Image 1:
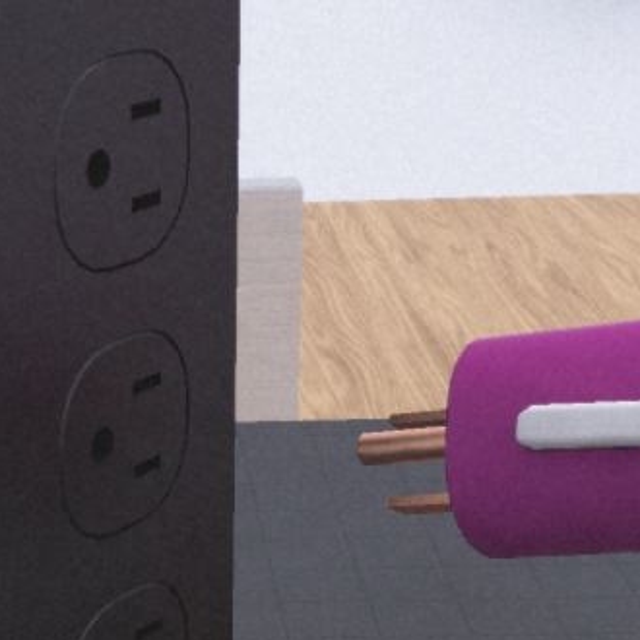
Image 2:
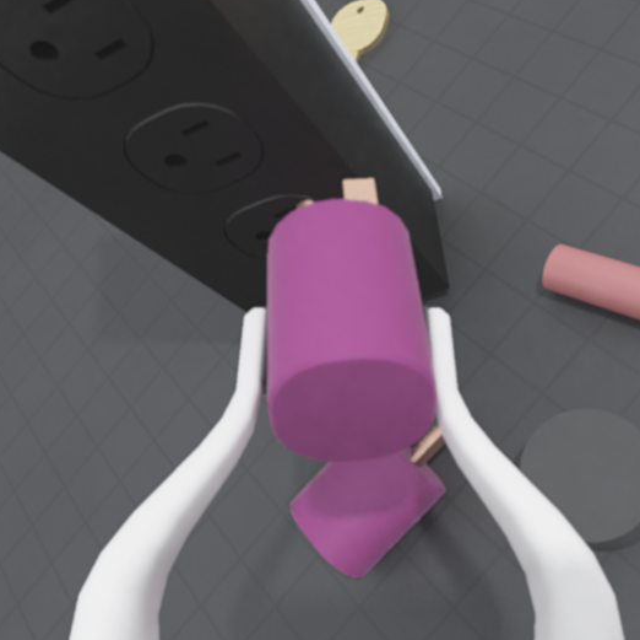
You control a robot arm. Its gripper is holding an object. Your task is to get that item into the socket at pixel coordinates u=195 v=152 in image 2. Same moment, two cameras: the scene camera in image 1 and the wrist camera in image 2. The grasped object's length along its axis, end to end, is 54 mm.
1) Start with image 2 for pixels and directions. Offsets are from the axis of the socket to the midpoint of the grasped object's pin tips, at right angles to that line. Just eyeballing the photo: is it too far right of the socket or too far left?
It's too far right.

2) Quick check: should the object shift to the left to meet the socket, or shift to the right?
It should shift to the left.

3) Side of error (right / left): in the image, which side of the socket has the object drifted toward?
Right

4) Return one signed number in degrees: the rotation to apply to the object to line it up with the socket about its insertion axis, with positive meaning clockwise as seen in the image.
-28

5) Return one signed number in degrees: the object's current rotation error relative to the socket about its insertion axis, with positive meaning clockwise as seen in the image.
28

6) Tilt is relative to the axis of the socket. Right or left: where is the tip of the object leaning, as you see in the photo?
right

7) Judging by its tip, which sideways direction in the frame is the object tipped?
Right

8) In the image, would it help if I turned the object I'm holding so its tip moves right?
No

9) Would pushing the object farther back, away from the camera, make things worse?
No

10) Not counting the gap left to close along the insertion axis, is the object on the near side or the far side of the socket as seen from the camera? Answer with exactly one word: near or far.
near

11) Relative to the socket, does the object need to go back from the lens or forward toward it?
Back from the lens, 9 mm.

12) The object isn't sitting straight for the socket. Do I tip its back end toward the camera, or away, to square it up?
Away

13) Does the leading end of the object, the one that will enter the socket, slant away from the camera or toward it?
away

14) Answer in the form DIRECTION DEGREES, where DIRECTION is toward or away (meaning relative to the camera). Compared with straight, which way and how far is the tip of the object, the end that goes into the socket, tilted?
away 14
